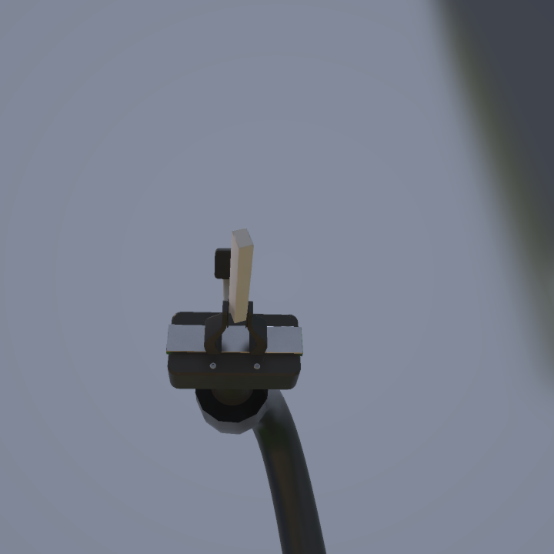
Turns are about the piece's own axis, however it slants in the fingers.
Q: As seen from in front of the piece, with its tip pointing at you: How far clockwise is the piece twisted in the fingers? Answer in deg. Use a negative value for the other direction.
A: -19

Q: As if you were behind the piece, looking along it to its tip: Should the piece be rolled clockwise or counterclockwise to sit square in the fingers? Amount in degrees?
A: 19 degrees counterclockwise
